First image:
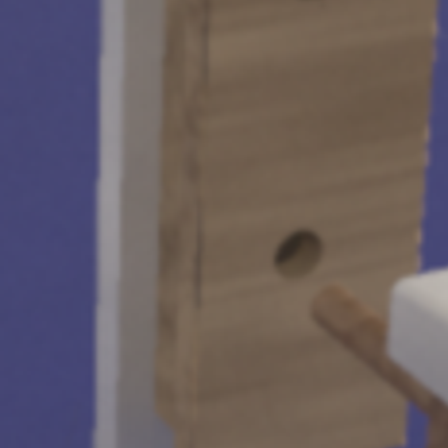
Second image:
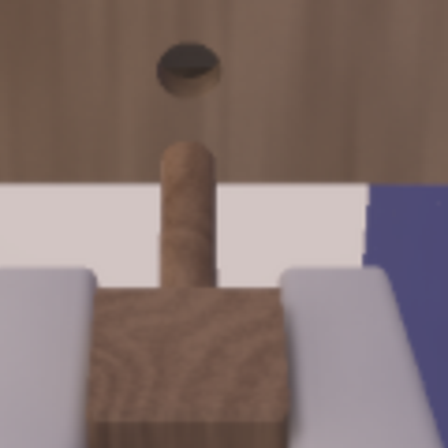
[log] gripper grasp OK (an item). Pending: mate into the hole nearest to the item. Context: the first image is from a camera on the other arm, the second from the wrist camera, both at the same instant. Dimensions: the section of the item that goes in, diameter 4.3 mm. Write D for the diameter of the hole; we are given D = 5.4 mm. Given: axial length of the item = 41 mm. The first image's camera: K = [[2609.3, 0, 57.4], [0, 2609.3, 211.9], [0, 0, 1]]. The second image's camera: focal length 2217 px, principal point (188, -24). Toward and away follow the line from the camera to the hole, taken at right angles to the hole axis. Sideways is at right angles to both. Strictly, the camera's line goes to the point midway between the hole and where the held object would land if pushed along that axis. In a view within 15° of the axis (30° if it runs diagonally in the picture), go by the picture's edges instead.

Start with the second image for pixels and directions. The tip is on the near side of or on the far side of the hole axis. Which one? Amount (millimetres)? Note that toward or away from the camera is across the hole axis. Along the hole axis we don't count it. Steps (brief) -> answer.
The second image: tip at (188, 164), hole at (189, 71)
The first image: tip at (330, 305), hole at (298, 255)
Let g be the gap along the axis, d the offset away from the second image's camera, and s the offset to the right in the second image
s ≈ -0.1 mm
In the second image it looks 7.4 mm out along the axis: 0.48 g + 0.88 d = 7.4
In the first image it looks 5.3 mm out along the axis: 0.64 g - 0.56 d + 0.53 s = 5.3
Solving: g = 10.6 mm, d = 2.6 mm
Final answer: far side, 2.6 mm
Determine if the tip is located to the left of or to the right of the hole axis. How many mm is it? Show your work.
Tip at (188, 164), hole at (189, 71)
Gap along the axis ≈ 10.6 mm
Pushed straight in, it lands at (188, 99)
Its miss has a component of 0.9 px left
Scale that way ≈ 11.96 px/mm
Offset = 0.9 / 11.96 = 0.1 mm
Final answer: left, 0.1 mm
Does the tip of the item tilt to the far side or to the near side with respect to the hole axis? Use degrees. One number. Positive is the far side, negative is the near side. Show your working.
If it were straight, the item would be seen about 31° from end-on
It's seen about 31° from end-on
Its rear end leans 31 - 31 = 0°
Final answer: 0
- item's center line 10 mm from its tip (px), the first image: (386, 351)
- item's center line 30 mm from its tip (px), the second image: (188, 393)
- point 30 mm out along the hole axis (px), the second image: (189, 272)
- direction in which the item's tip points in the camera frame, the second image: [0.00, -0.44, 0.90]
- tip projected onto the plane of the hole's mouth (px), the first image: (274, 259)
